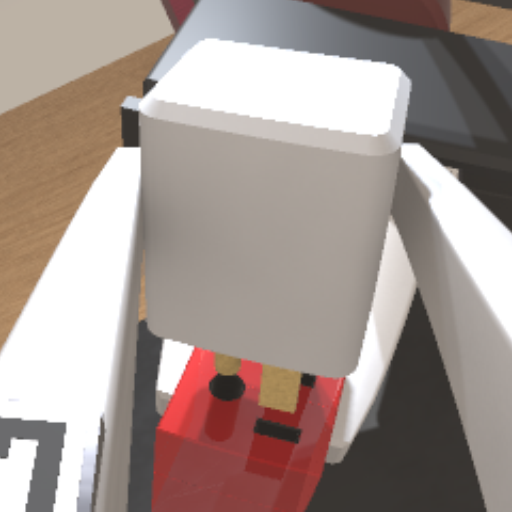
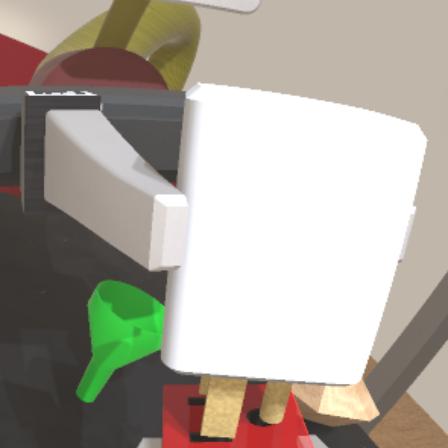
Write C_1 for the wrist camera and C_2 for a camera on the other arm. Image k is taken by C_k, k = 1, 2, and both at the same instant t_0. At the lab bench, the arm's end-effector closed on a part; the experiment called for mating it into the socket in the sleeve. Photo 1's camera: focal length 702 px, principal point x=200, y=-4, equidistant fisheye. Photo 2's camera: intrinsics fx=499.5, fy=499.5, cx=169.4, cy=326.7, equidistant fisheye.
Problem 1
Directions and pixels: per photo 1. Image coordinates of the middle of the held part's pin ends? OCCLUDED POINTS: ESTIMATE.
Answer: x=258, y=375
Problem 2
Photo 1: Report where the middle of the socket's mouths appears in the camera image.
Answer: x=258, y=395
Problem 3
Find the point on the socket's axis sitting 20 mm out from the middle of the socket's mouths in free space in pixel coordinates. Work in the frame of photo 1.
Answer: x=274, y=329
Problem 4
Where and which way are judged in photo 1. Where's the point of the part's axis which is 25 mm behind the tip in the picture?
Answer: x=268, y=274
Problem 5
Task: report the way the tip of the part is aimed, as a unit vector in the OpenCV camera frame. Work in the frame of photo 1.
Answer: [-0.01, 0.95, 0.32]
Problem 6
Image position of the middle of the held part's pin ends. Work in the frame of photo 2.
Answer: x=241, y=416
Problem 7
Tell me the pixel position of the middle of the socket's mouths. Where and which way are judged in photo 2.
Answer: x=233, y=417
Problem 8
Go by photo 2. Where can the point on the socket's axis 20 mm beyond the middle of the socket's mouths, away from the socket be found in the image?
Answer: x=240, y=328
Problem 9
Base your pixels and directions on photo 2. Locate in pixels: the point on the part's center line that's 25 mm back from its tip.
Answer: x=265, y=302
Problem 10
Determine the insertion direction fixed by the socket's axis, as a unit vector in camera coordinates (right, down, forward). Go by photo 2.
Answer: [0.00, 0.91, 0.42]
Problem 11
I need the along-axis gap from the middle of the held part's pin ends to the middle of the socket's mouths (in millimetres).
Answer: 2.3
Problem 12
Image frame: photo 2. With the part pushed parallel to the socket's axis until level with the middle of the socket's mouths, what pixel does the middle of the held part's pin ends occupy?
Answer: x=240, y=425
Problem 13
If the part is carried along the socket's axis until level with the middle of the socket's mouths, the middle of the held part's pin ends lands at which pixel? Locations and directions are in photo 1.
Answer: x=257, y=382
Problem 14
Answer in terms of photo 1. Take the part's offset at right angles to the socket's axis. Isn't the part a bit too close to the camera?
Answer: No
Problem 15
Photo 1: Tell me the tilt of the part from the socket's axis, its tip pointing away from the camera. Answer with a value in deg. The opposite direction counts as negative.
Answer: -5
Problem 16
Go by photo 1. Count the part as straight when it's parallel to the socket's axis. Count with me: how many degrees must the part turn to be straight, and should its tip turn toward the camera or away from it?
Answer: 5 degrees, away from the camera.
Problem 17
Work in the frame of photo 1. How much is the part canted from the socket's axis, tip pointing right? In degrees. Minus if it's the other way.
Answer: 5
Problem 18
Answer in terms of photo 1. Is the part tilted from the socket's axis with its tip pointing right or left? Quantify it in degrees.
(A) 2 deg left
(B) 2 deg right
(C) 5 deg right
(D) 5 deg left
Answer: C
